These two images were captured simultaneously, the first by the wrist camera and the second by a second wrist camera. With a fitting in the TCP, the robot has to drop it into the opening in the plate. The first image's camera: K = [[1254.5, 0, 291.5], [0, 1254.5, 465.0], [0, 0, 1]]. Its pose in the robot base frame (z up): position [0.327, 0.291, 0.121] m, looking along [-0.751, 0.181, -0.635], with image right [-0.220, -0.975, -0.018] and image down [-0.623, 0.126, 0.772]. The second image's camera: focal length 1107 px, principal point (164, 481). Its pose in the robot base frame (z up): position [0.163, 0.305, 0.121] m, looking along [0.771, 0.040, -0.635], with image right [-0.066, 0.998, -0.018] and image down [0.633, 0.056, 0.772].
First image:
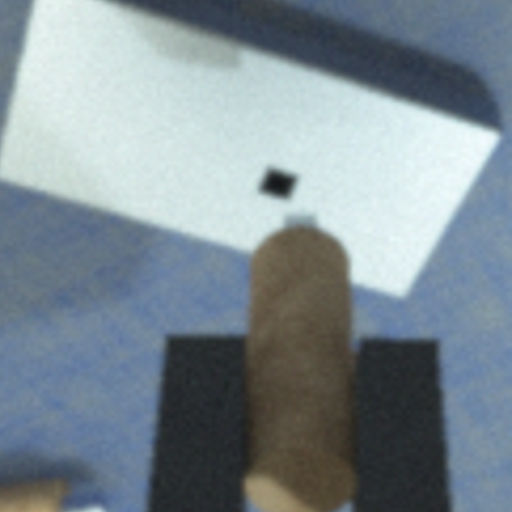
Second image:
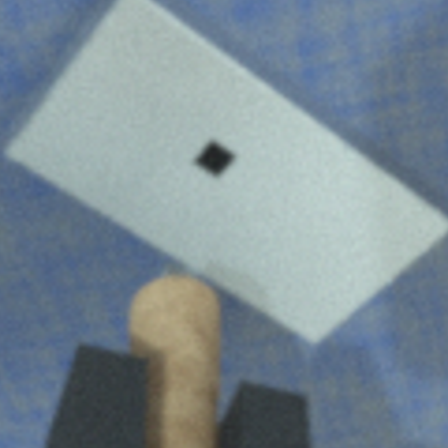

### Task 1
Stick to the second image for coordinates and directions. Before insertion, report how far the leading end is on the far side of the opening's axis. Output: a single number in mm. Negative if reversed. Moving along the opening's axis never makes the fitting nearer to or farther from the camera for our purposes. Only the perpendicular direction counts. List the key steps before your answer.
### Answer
The second image: leading end at (176, 277), opening at (214, 159)
The first image: leading end at (300, 225), opening at (278, 184)
Let g be the gap along the axis, d the offset away from the second image's camera, and s the offset to the right in the second image
s ≈ -4.5 mm
In the second image it looks 12.8 mm out along the axis: 0.57 g + 0.82 d + 0.02 s = 12.8
In the first image it looks 4.0 mm out along the axis: 0.62 g - 0.74 d + 0.27 s = 4.0
Solving: g = 14.9 mm, d = 5.4 mm
So: 5.4
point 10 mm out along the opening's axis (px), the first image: (276, 242)
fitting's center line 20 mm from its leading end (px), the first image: (300, 369)
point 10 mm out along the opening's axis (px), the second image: (215, 211)
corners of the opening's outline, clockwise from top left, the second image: (212, 138), (238, 156), (217, 179), (191, 161)
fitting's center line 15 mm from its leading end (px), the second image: (173, 369)
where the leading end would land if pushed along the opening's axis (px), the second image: (177, 197)
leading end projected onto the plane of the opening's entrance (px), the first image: (302, 136)
